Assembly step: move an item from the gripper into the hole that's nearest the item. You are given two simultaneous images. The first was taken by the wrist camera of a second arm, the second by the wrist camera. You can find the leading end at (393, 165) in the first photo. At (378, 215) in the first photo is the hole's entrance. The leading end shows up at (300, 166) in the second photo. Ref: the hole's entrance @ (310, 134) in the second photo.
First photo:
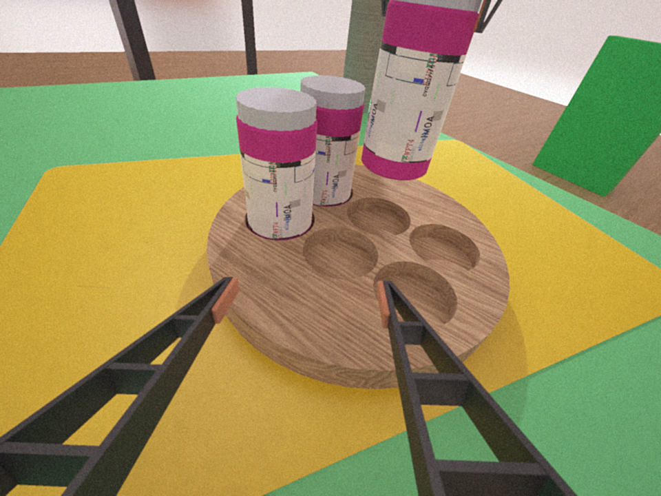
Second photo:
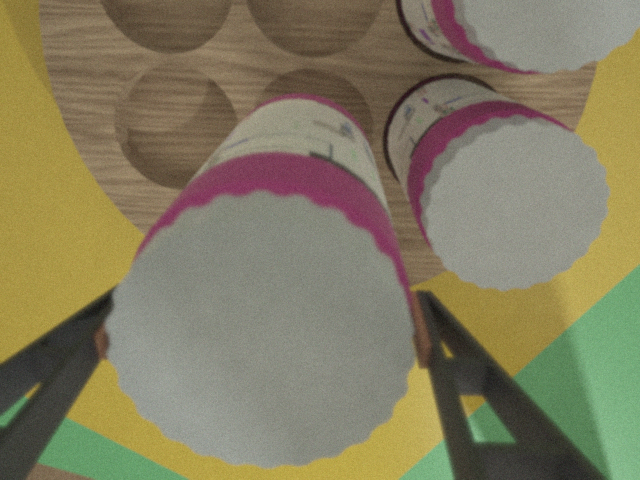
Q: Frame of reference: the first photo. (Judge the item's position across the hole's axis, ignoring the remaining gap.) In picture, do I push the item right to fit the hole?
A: No
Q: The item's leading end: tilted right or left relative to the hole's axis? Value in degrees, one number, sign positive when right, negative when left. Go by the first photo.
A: 0.1
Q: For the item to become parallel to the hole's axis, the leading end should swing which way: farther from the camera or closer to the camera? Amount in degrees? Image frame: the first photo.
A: farther, 1.1°
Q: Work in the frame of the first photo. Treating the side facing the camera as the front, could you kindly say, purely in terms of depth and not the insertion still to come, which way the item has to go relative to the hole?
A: Toward the front
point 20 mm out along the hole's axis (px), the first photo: (383, 198)
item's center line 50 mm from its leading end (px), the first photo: (408, 105)
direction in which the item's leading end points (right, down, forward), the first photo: [-0.11, 0.75, 0.65]
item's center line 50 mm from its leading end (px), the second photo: (291, 211)
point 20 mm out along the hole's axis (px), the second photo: (308, 143)
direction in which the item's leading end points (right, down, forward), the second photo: [0.03, -0.41, 0.91]
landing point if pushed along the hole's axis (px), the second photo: (307, 137)
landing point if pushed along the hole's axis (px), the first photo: (380, 215)
